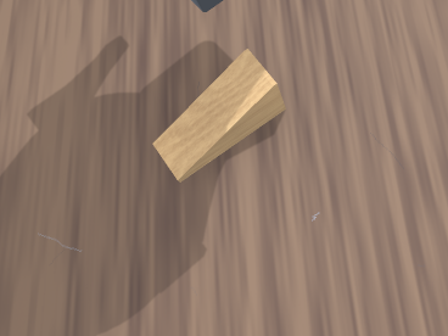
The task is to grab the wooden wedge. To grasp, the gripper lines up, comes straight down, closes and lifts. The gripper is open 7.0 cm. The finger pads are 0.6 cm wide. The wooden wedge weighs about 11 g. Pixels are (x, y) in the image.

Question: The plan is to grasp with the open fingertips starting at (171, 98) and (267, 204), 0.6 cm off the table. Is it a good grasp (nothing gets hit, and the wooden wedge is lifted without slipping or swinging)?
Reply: Yes.
